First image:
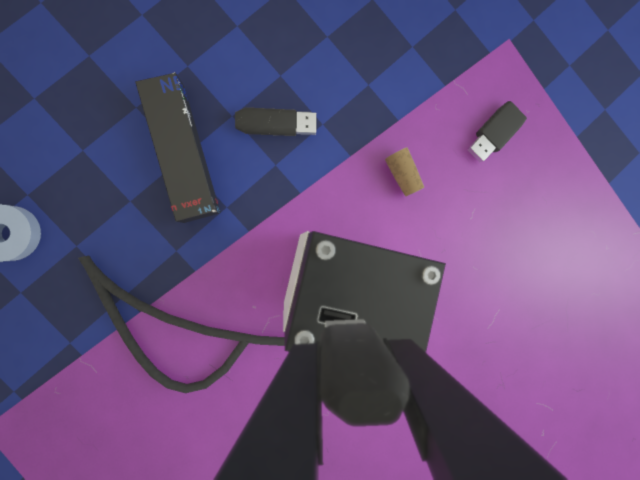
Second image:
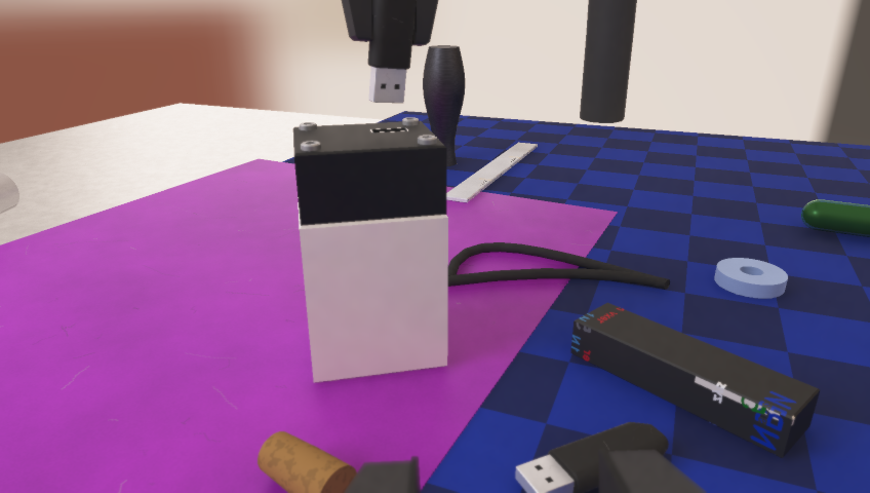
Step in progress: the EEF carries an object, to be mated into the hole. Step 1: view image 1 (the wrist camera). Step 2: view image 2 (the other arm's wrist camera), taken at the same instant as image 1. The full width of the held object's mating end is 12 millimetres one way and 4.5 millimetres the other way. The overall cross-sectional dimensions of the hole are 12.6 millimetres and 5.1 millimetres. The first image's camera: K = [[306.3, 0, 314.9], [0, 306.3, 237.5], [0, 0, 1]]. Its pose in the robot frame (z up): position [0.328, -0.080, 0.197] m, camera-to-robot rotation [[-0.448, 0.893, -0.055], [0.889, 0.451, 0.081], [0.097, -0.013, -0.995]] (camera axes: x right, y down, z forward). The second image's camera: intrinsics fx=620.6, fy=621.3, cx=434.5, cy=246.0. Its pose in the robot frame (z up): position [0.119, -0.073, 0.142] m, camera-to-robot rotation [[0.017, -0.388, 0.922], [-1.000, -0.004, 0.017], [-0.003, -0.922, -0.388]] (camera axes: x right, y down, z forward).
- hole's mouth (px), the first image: [337, 318]
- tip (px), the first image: [345, 327]
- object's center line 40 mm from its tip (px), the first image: [363, 384]
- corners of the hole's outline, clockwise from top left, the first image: [321, 306], [356, 314], [353, 329], [317, 321]
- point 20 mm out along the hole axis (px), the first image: [349, 335]
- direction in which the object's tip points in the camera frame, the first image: [0.02, 0.03, 1.00]
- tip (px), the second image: [386, 101]
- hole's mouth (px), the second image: [389, 130]
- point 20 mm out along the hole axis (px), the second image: [387, 73]
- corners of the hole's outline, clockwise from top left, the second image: [371, 129], [405, 128], [407, 130], [372, 132]
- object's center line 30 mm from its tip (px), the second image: [393, 12]
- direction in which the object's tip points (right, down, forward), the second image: [-0.11, 0.93, 0.36]
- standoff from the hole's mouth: 10.2 mm
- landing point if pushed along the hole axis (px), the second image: [387, 130]
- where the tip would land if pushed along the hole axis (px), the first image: [339, 319]

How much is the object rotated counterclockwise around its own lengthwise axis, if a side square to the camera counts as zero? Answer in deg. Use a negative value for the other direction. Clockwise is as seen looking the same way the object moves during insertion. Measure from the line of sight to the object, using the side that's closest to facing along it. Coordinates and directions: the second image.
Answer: +25.1

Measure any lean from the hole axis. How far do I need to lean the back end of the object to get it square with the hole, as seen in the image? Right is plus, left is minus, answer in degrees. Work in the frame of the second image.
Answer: -6.5°

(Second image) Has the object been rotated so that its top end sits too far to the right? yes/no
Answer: yes

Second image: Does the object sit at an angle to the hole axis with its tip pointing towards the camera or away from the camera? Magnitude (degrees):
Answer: towards, 1.2°

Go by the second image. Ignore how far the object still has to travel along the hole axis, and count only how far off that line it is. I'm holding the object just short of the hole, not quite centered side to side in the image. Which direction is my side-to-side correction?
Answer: Rightward.

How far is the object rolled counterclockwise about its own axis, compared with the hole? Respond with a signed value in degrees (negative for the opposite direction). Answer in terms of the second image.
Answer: +16.2

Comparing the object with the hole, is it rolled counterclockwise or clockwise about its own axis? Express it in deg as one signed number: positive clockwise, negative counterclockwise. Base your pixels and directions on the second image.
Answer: -16.2
